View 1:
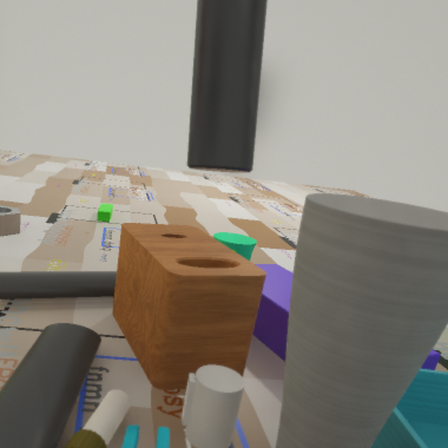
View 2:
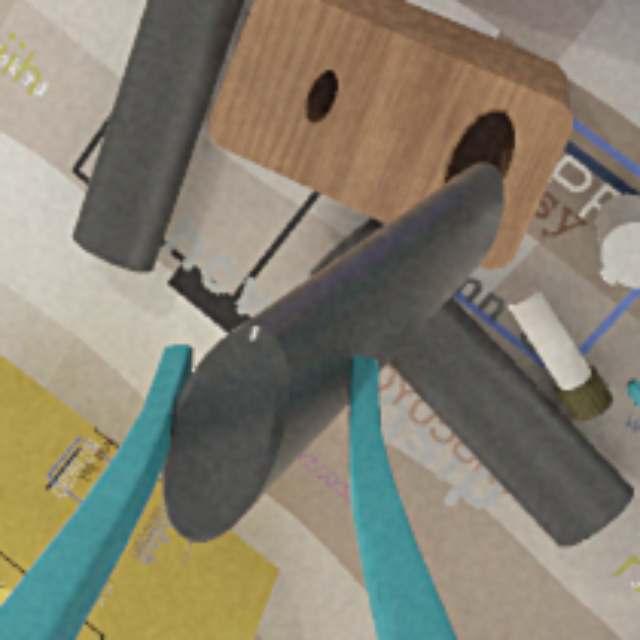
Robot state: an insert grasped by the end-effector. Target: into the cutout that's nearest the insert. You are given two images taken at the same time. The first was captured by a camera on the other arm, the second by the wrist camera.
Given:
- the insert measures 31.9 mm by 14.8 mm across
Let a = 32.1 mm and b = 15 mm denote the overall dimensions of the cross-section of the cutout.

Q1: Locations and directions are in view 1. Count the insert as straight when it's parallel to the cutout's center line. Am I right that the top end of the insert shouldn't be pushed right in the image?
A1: No
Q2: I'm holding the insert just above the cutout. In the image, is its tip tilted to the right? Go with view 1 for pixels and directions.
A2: Yes
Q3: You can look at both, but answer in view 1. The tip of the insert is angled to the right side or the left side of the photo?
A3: It is angled to the right side.
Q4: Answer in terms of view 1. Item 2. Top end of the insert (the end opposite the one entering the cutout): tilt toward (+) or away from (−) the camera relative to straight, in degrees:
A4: -10°
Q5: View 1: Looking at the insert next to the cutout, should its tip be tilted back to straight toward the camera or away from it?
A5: Its tip should be tilted back away from the camera.
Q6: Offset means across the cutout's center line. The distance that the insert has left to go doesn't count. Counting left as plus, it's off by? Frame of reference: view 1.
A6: 1.9 mm
